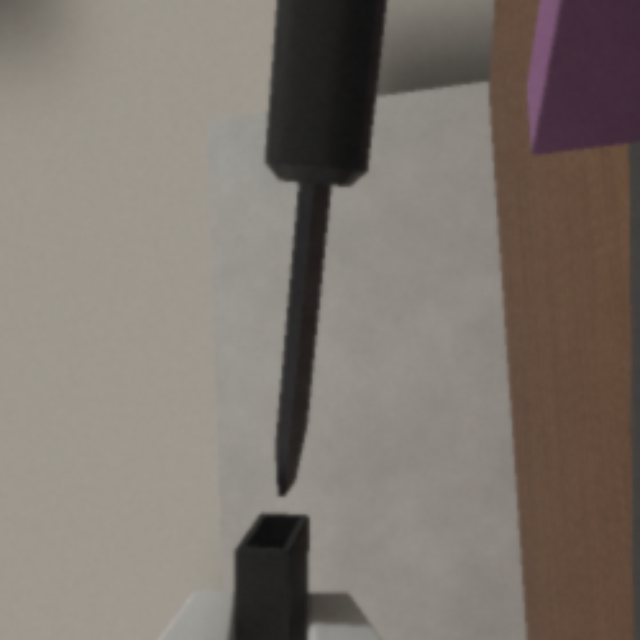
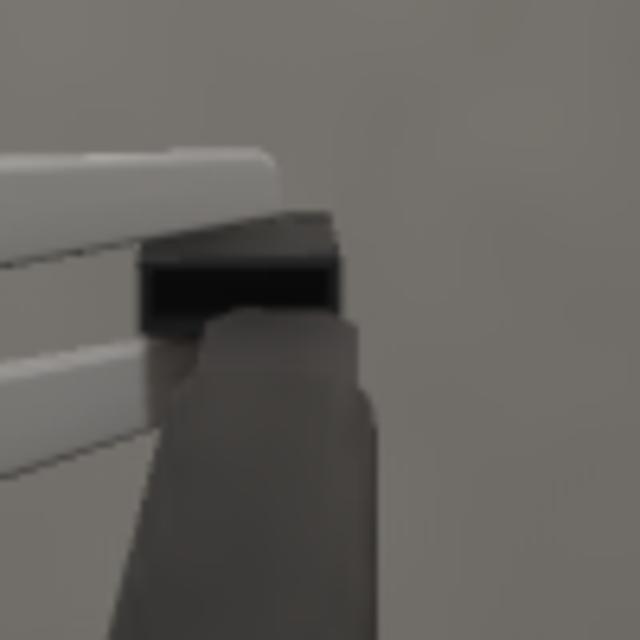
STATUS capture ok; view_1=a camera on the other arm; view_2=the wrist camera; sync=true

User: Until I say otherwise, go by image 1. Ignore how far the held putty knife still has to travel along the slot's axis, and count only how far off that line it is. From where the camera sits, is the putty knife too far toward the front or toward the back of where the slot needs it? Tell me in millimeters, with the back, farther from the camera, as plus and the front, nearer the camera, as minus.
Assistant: +4.3 mm
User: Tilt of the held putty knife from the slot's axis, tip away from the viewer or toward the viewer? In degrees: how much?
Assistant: Away, 3°
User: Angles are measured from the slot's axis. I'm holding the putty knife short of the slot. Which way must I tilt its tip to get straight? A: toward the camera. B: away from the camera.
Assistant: A
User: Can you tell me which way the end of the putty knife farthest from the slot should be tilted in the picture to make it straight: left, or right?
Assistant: Left
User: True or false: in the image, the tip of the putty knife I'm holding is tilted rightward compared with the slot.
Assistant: False
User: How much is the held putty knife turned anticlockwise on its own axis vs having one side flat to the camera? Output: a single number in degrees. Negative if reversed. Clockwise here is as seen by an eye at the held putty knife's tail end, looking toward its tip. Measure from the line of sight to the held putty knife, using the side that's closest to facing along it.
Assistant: -10
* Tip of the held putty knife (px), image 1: (286, 488)
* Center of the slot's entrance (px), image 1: (274, 530)
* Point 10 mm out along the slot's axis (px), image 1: (275, 462)
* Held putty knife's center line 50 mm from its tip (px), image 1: (322, 116)
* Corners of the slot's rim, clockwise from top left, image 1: (266, 514), (300, 516), (283, 548), (244, 546)
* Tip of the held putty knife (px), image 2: (284, 314)
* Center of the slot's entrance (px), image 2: (239, 296)
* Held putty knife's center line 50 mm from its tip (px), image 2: (266, 464)
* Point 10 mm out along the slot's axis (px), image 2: (239, 312)
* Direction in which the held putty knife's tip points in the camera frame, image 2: [0.05, -0.41, 0.91]
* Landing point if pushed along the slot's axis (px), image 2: (283, 306)
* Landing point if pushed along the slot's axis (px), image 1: (286, 523)
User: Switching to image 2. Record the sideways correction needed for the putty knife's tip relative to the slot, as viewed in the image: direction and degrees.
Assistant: Left, 3°
